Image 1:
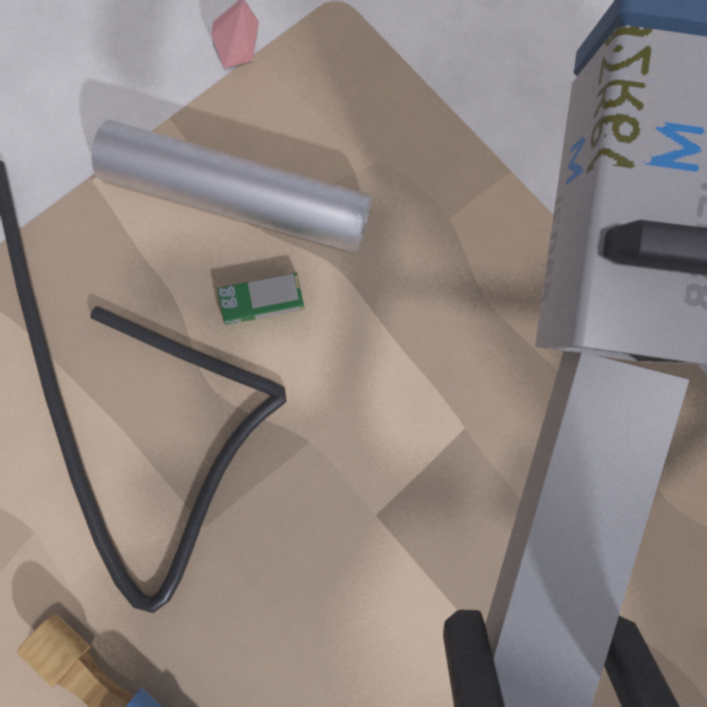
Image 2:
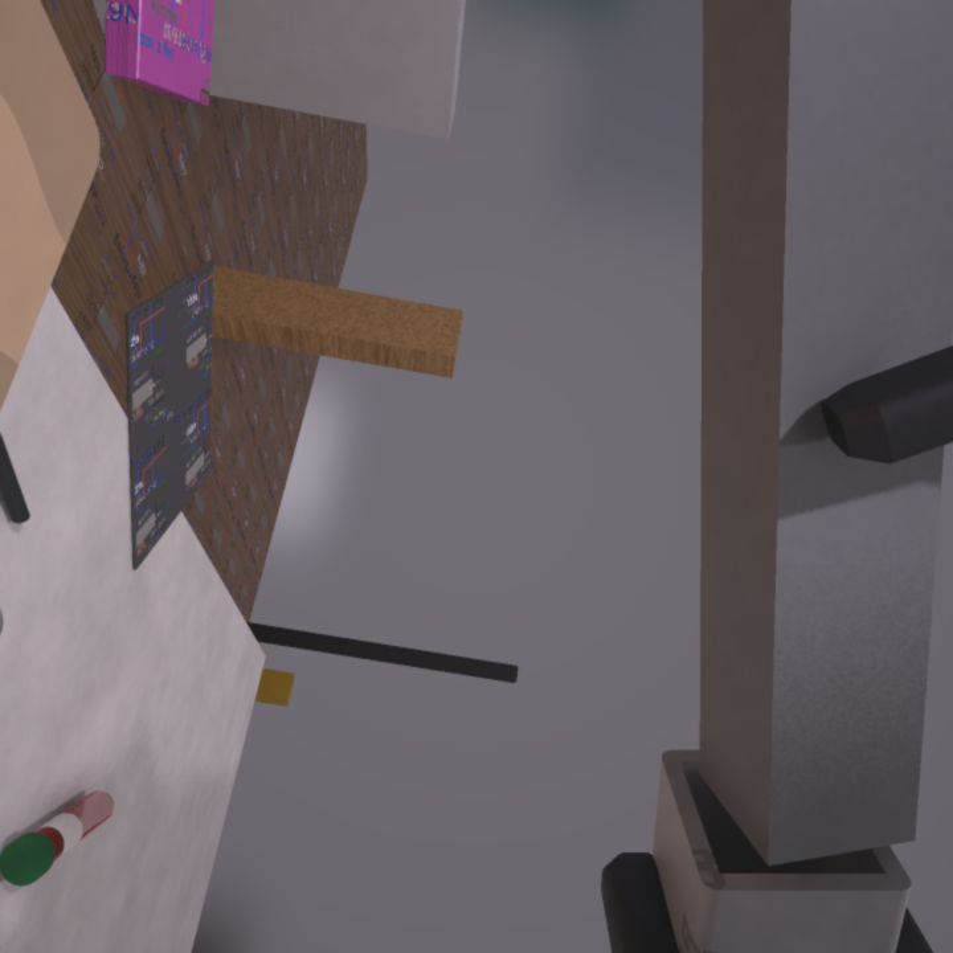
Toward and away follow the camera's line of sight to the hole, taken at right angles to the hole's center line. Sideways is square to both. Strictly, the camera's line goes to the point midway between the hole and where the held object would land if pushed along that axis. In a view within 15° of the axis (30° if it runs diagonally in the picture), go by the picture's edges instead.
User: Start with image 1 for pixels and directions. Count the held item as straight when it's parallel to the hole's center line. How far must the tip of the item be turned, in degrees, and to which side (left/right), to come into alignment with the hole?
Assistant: 8 degrees, left

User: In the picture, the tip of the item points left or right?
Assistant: right

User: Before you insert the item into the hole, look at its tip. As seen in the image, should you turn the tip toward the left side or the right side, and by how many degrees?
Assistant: The left side, 8 degrees

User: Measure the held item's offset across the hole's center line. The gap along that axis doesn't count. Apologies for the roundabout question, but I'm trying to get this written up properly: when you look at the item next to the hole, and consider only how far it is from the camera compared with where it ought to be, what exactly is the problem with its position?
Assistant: It's too close to the camera

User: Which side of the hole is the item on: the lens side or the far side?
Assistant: the lens side

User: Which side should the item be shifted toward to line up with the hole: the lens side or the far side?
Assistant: the far side

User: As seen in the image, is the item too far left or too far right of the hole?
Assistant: Too far right
